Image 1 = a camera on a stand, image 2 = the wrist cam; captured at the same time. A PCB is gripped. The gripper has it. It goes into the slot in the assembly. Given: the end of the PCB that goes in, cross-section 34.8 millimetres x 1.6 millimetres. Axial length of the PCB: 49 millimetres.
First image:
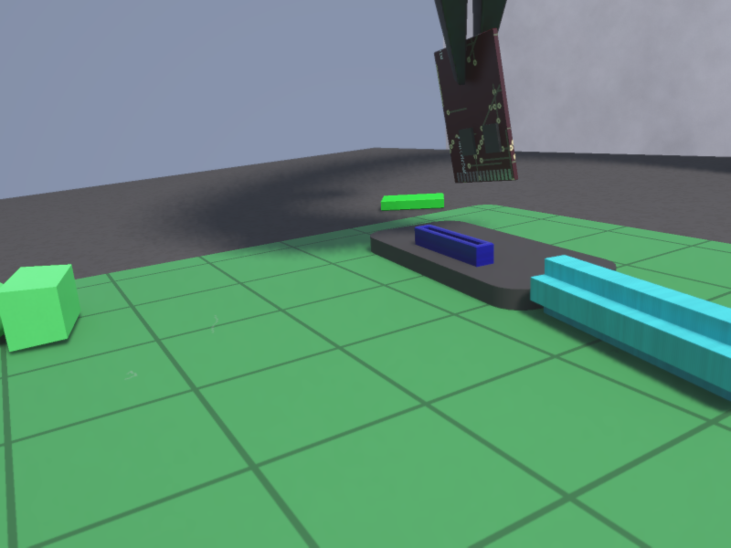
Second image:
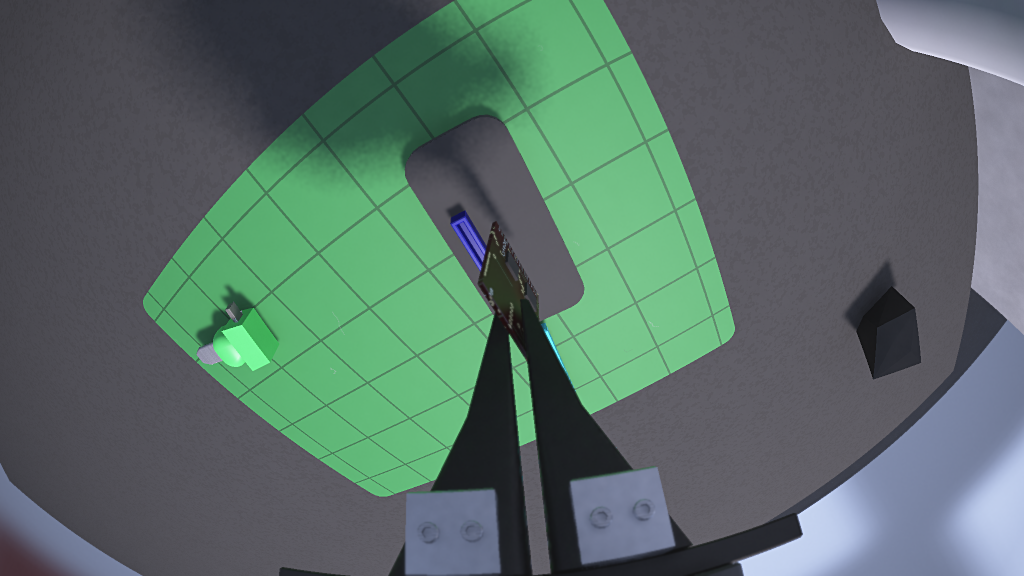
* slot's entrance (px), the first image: [451, 234]
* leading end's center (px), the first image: [484, 181]
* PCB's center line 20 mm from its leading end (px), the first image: [475, 125]
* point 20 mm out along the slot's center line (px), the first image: [449, 177]
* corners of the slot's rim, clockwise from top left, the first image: [421, 226], [428, 225], [485, 242], [477, 244]
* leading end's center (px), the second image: [516, 260]
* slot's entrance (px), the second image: [481, 258]
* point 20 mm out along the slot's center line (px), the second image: [482, 283]
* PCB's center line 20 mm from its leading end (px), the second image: [514, 284]
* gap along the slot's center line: 16.8 mm
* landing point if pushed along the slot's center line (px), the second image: [512, 240]
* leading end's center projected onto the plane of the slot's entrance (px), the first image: [485, 227]

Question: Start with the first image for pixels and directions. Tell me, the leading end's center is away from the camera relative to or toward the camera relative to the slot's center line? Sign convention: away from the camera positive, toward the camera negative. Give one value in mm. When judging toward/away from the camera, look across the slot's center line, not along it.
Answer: 9.4

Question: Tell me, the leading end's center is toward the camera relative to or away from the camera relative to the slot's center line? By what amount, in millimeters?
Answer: 9.4 mm away

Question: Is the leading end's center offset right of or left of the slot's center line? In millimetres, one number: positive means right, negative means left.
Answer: 12.1

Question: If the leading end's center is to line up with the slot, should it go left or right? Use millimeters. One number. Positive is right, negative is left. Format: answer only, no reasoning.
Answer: -12.1

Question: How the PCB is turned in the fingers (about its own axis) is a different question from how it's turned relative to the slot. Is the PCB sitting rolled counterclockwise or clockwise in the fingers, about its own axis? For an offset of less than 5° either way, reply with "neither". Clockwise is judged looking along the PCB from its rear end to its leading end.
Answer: counterclockwise

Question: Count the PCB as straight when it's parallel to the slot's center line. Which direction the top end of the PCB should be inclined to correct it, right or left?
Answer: It should be inclined to the right.

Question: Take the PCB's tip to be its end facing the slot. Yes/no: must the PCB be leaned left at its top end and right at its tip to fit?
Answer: no

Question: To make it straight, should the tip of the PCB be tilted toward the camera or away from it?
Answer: The tip should be tilted 3° away from the camera.

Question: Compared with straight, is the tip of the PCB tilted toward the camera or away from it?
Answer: The tip is tilted 3° toward the camera.
